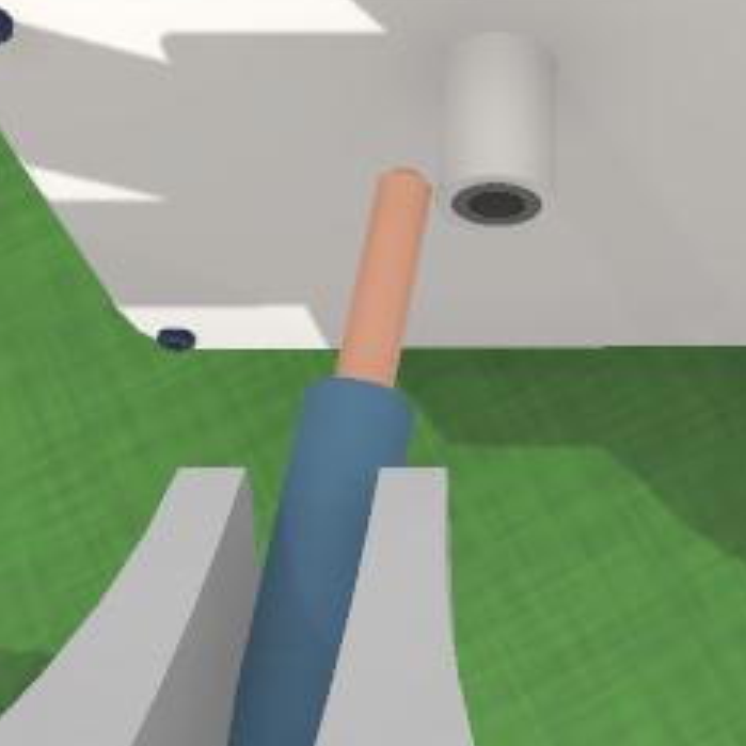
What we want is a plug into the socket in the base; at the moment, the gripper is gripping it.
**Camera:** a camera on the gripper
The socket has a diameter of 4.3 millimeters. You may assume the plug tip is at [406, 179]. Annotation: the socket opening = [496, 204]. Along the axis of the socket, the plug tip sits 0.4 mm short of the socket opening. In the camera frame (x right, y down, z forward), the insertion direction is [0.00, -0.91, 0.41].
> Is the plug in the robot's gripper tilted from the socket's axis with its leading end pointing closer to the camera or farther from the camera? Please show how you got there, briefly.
If it were straight, the plug would be seen about 61° from end-on
It's seen about 57° from end-on
Its tail end leans 61 - 57 = 4° closer to the camera, so its leading end points farther from the camera
Answer: farther
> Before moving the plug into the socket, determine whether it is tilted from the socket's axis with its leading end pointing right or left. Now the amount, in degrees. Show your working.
Leading end at [406, 179]
30 mm back along its center line: [323, 574]
If it were straight, that would be at [388, 590]
The difference has a component of 63.2 px left
At about 15.87 px/mm, that's 63.2 / 15.87 = 4.0 mm
Its tail end leans asin(4.0 / 30) = 8° that way, so its leading end points right
Answer: right, 8 degrees
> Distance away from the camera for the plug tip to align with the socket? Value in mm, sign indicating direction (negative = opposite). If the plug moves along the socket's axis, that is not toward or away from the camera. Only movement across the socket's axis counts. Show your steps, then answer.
Leading end at [406, 179], socket at [496, 204]
Gap along the axis ≈ 0.4 mm
Pushed straight in, it lands at [406, 175]
Its miss has a component of 26.1 px closer to the camera
Scale that way ≈ 6.54 px/mm
Offset = 26.1 / 6.54 = 4.0 mm
Answer: 4.0
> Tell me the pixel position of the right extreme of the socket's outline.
[525, 205]
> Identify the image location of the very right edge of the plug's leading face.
[425, 182]
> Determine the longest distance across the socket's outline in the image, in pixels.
58 px
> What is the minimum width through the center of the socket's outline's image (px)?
27 px
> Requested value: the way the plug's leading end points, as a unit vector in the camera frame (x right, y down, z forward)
[0.12, -0.87, 0.48]
